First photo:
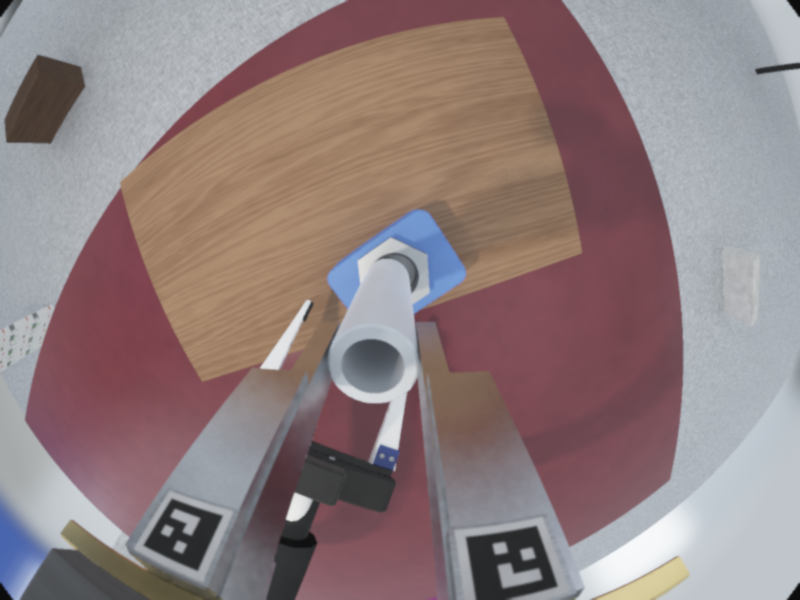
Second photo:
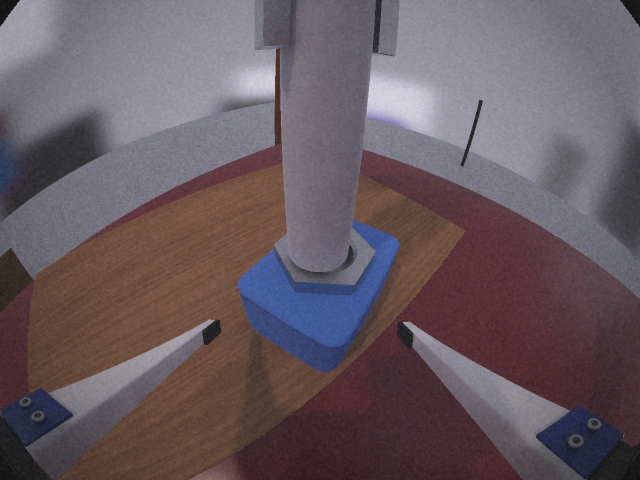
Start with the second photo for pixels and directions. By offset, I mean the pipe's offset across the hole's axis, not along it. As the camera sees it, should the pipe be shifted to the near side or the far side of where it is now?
the far side

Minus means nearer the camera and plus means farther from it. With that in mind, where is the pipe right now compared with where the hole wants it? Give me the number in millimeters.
-4 mm

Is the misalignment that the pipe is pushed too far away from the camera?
No

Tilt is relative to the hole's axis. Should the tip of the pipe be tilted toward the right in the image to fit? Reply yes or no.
no

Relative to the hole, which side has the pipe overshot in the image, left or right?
Left

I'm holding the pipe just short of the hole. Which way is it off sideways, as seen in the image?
Left.
